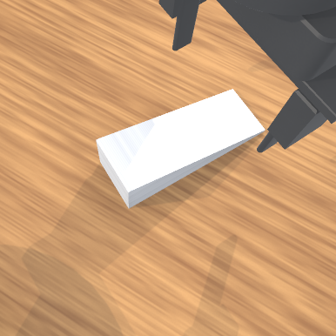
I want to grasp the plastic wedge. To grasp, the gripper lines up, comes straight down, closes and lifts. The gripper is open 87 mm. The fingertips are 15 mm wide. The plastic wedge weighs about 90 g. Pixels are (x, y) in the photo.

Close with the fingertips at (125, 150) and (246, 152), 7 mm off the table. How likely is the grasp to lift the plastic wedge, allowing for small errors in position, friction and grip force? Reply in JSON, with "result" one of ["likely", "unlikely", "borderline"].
{"result": "unlikely"}
